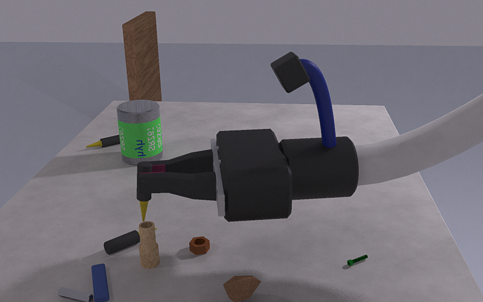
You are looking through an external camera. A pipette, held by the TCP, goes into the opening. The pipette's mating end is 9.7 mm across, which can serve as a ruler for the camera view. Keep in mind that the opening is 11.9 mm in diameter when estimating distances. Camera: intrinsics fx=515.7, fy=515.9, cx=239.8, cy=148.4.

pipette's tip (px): (143, 221)
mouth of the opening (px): (146, 225)
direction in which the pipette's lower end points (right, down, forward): [-0.08, 0.95, 0.31]
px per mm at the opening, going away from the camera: 0.5
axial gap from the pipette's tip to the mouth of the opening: 2.7 mm
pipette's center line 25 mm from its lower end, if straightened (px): (141, 199)
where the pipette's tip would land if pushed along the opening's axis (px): (143, 223)

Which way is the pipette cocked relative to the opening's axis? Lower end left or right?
left

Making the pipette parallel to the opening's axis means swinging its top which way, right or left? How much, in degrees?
6 degrees left

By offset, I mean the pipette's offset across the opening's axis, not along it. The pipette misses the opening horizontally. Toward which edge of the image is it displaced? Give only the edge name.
left

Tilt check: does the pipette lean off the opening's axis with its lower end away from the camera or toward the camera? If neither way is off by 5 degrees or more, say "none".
none

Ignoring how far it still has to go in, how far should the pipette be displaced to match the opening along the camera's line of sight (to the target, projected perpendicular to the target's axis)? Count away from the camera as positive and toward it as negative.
-4.2 mm

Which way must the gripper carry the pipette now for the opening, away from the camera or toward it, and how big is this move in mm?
Toward the camera, 4.2 mm.
